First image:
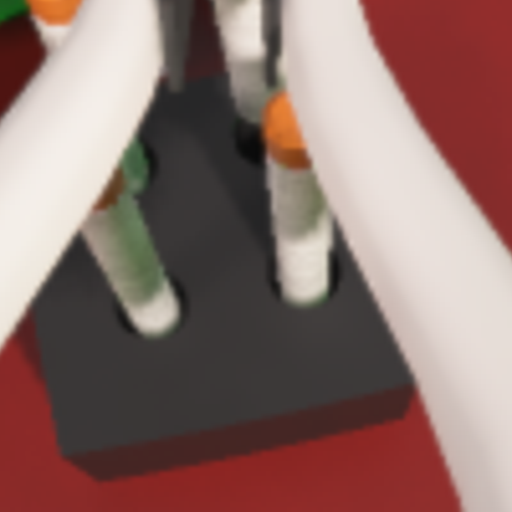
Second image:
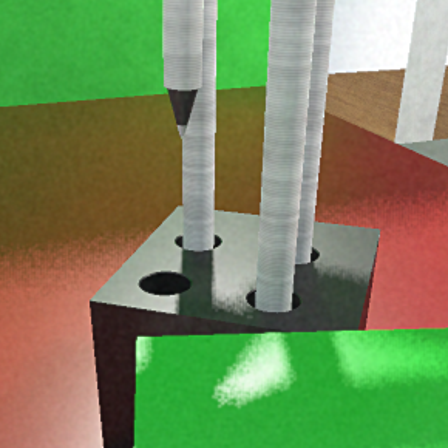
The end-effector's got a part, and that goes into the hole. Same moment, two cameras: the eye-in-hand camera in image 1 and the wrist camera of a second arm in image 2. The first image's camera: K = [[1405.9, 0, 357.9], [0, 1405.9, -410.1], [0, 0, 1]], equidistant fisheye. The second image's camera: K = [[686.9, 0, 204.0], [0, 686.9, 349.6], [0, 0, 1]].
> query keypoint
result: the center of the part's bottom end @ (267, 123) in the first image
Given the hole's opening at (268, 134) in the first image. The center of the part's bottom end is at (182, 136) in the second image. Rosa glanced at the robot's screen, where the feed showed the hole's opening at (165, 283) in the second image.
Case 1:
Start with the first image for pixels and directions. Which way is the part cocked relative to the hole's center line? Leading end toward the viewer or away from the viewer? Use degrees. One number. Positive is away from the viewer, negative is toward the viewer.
0
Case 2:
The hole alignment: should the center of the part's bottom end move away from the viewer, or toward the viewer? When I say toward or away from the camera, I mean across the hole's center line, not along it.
Away
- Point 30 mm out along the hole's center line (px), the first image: (261, 63)
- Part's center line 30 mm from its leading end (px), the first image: (253, 39)
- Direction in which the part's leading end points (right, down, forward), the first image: [0.00, 0.67, 0.75]
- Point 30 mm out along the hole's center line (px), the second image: (161, 143)
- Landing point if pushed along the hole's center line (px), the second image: (183, 266)
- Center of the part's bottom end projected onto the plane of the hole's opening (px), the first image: (273, 186)
